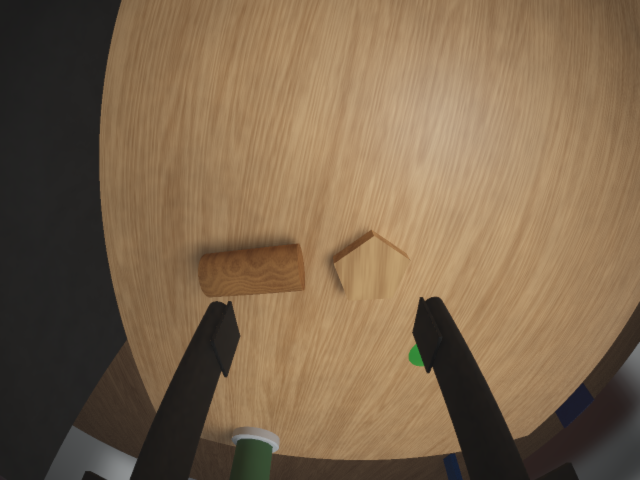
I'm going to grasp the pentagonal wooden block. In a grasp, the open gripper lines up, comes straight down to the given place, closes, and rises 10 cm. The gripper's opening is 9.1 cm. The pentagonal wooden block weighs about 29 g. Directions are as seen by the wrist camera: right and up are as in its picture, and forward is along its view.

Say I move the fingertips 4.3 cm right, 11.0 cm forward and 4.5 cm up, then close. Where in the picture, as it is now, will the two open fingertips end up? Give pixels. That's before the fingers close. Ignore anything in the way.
(320, 234) and (419, 232)

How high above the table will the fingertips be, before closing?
0.7 cm

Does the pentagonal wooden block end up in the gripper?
No

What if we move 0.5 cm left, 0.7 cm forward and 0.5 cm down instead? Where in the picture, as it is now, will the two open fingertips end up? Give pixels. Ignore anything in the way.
(231, 324) and (402, 322)

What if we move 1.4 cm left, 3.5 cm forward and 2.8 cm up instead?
(230, 259) and (376, 256)
